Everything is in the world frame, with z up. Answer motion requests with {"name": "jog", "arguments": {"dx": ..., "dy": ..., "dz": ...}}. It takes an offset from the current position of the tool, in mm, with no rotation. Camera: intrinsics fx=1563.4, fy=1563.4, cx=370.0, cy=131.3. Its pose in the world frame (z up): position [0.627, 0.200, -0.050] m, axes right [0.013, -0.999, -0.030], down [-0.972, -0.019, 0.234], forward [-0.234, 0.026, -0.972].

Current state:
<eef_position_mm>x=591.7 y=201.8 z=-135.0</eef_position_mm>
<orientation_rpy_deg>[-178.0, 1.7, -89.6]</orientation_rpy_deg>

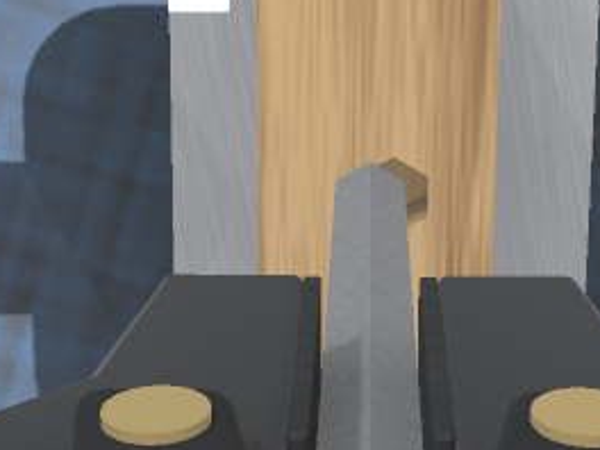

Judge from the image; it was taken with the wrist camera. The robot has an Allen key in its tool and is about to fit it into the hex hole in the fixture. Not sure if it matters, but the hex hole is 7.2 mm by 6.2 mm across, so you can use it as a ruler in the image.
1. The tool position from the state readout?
x=591.7 y=201.8 z=-135.0

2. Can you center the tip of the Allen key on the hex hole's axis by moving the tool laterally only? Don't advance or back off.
{"name": "jog", "arguments": {"dx": -2.8, "dy": -1.8, "dz": 0.0}}

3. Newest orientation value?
[-178.0, 1.7, -89.6]
